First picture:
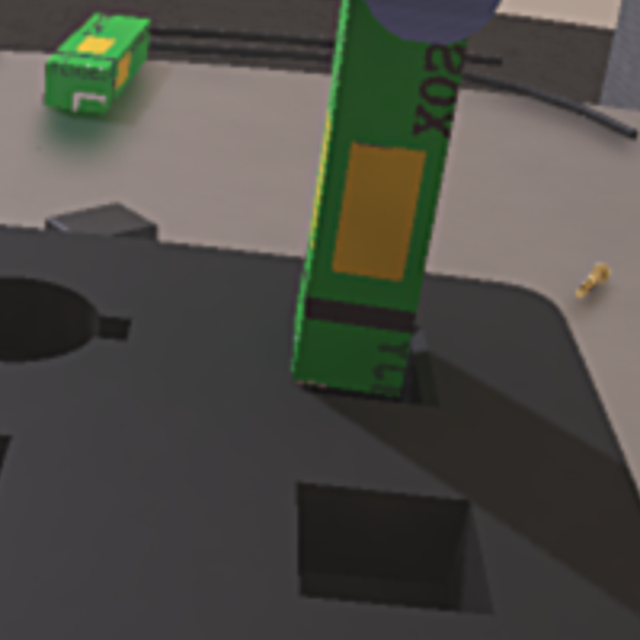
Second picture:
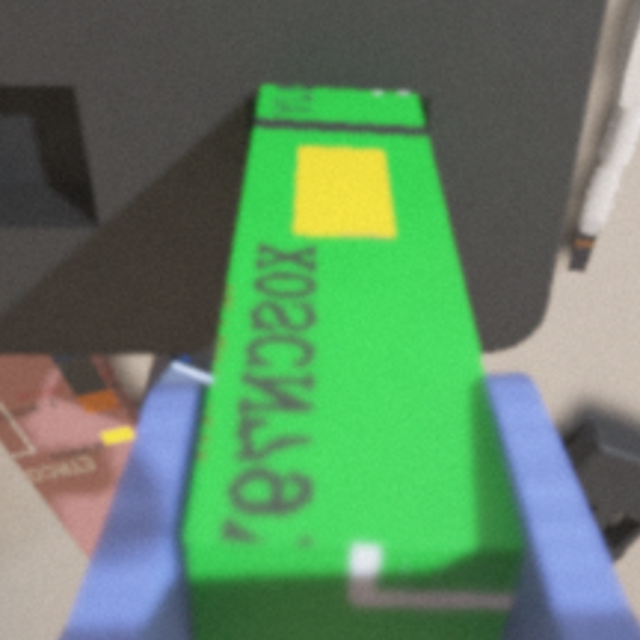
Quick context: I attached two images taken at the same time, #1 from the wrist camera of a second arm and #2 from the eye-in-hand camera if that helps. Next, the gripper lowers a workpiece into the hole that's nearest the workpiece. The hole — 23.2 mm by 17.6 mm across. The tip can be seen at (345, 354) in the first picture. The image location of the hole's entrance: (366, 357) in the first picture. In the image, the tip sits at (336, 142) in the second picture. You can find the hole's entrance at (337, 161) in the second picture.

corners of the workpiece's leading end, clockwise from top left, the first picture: (296, 315), (394, 329), (399, 396), (291, 381)
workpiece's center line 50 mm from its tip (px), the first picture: (395, 56)
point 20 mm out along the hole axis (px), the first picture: (387, 245)
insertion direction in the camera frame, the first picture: [-0.08, 0.85, 0.51]
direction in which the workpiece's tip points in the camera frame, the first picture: [-0.08, 0.85, 0.51]
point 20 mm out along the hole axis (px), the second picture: (339, 230)
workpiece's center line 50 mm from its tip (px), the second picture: (342, 361)
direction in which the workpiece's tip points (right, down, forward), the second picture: [-0.02, -0.55, 0.83]
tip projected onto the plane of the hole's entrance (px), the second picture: (336, 141)
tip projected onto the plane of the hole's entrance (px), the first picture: (345, 355)
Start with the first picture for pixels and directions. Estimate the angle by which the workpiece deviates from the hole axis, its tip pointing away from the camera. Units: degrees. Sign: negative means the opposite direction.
0
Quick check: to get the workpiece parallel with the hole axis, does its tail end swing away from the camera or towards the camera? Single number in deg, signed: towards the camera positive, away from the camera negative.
0
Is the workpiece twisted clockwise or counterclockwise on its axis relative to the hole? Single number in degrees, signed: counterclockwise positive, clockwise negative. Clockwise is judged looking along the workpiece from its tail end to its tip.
-3
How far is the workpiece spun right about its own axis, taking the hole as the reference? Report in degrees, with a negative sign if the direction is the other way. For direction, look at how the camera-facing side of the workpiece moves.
-3
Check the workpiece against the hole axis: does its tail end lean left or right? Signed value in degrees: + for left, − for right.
0
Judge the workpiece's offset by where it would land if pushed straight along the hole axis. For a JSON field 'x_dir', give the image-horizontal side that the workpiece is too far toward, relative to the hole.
left
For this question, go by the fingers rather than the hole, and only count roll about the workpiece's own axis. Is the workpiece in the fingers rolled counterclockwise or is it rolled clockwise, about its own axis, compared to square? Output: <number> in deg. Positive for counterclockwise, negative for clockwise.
-5
